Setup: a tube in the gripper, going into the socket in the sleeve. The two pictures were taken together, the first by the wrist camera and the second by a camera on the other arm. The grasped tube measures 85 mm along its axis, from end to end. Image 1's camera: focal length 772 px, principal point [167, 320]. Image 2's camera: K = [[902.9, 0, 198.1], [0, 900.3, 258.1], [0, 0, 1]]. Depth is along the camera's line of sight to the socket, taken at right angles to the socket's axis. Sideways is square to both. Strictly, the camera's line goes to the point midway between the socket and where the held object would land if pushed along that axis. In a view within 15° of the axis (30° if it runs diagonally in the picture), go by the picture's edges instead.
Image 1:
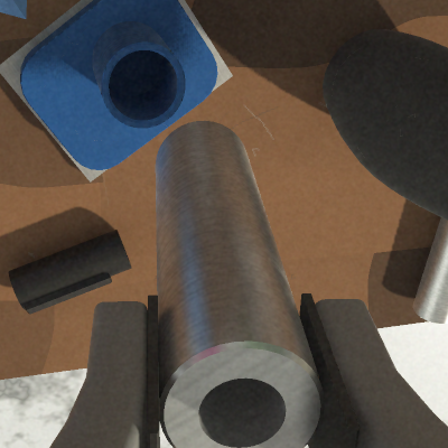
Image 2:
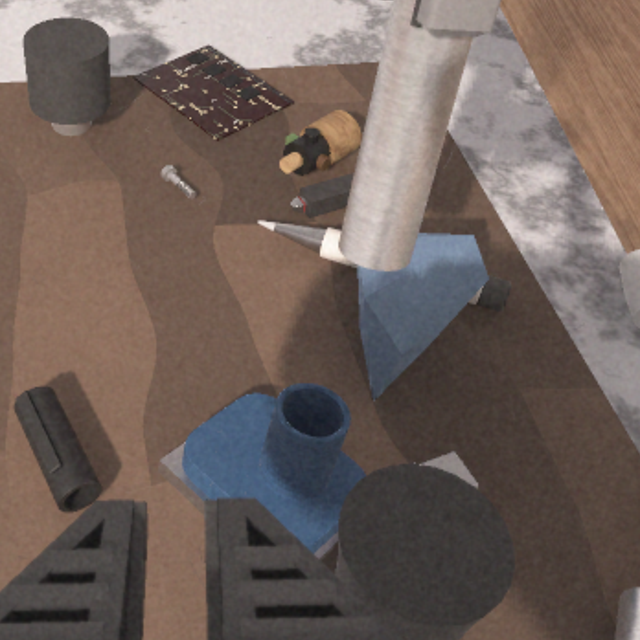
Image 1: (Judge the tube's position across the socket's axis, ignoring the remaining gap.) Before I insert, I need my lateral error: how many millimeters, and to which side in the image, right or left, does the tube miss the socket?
3 mm, right
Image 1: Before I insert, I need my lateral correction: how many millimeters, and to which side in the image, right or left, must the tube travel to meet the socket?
3 mm, left
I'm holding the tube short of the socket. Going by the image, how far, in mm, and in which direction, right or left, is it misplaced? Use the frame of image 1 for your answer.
3 mm, right
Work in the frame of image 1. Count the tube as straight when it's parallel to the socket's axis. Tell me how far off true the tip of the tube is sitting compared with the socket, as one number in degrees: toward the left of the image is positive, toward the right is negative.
-7°
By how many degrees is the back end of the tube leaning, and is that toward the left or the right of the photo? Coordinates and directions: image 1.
7°, toward the left.
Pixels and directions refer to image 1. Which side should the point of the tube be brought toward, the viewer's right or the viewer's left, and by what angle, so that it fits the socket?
The viewer's left, 7°
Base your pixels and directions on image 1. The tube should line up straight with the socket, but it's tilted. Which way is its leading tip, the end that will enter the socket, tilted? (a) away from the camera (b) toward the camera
a
